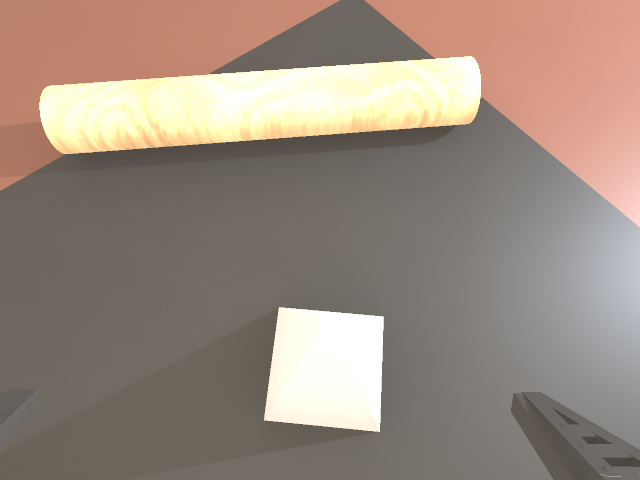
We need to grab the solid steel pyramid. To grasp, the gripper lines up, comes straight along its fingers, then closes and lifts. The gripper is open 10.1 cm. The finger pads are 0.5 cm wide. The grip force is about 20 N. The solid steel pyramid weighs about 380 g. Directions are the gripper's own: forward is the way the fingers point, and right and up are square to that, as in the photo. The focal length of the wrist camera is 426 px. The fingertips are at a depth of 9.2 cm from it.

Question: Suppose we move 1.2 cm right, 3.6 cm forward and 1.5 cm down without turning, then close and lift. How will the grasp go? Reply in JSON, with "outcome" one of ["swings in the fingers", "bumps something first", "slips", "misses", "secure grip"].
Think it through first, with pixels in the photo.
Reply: Open fingertips: [166, 365] and [495, 367]
Their height above the table: 3.4 cm
Way in: clear.
The fingers overlap it by 1.2 cm from their tips.
Width at the pads: 2.4 cm
Once gripped, the pads press on it about 15° from head-on.
Weight: about 380 g
Center of mass: [327, 358]
The pads can hold that.
Answer: {"outcome": "secure grip"}

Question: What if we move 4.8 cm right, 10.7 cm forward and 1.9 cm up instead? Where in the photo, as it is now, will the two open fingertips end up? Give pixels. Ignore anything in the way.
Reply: [295, 208] and [524, 209]

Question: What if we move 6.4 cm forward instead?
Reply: [154, 285] and [436, 286]

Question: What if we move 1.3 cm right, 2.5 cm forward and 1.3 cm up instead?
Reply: [142, 297] and [527, 299]

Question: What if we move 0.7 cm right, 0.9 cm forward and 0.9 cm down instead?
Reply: [101, 407] and [520, 410]

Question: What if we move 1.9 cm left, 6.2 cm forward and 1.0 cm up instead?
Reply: [94, 259] and [384, 261]
